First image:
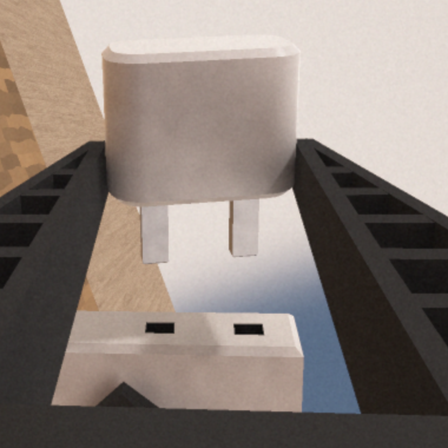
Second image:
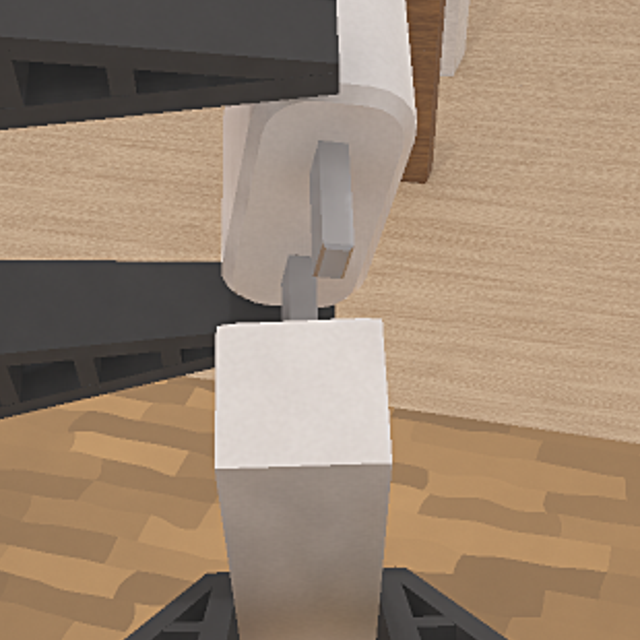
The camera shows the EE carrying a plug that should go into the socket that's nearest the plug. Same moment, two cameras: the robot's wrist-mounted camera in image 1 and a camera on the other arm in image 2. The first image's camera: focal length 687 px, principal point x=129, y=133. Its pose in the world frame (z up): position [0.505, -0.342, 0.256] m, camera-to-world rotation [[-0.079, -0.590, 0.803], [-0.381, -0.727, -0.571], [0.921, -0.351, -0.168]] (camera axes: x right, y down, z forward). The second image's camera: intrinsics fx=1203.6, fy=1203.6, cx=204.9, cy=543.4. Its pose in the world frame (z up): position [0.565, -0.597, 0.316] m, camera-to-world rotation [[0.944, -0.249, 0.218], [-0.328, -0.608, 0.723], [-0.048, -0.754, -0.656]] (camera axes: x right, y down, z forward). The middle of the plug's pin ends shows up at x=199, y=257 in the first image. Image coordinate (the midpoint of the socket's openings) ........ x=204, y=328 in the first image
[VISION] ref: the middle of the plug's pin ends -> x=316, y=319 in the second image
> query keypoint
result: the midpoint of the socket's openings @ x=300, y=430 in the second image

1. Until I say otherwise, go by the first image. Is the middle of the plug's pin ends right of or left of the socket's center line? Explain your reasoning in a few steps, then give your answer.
Leading end at x=199, y=257, socket at x=204, y=328
Gap along the axis ≈ 18.4 mm
Pushed straight in, it lands at x=200, y=322
Its miss has a component of 3.9 px left
Scale that way ≈ 4.0 px/mm
Offset = 3.9 / 4.0 = 1.0 mm
=> left
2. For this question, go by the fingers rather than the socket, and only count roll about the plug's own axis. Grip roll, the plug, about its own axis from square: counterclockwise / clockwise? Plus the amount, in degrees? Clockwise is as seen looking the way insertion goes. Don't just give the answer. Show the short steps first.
Across its leading end, its midline runs from x=142, y=261 to x=255, y=252
Square in the fingers, that would run from x=141, y=256 to x=257, y=258
So it's rolled about 12° counterclockwise
=> counterclockwise, 12 degrees
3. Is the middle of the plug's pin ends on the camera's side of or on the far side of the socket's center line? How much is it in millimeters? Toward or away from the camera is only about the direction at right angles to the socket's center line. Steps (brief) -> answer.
The first image: leading end at x=199, y=257, socket at x=204, y=328
The second image: leading end at x=316, y=319, socket at x=300, y=430
Let g be the gap along the axis, d the offset away from the first image's camera, and s the offset to the right in the first image
s ≈ -1.0 mm
In the first image it looks 16.8 mm out along the axis: 0.84 g + 0.54 d = 16.8
In the second image it looks 2.5 mm across the axis (right is positive): 1.0 d = 2.5
Solving: g = 18.4 mm, d = 2.5 mm
=> far side, 2.5 mm
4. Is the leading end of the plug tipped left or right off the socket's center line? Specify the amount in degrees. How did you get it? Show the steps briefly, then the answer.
Leading end at x=199, y=257
50 mm back along its center line: x=199, y=55
If it were straight, that would be at x=196, y=55
The difference has a component of 2.8 px right
At about 4.48 px/mm, that's 2.8 / 4.48 = 0.6 mm
Its back end leans asin(0.6 / 50) = 1° that way, so its leading end points left
=> left, 1 degree
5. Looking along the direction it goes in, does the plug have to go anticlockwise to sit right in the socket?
No
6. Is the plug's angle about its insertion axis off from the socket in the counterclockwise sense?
Yes.
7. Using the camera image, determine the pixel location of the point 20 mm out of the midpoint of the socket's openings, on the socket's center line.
x=203, y=255
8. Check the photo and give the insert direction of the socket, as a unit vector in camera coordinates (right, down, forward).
[0.04, 0.96, 0.29]
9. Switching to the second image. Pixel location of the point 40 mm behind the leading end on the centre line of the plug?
x=308, y=105
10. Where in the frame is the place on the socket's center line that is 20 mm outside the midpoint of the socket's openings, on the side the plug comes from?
x=297, y=305
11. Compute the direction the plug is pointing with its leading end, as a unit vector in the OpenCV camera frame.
[-0.01, 0.88, -0.47]
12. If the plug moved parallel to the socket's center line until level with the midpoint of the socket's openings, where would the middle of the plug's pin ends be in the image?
x=320, y=434
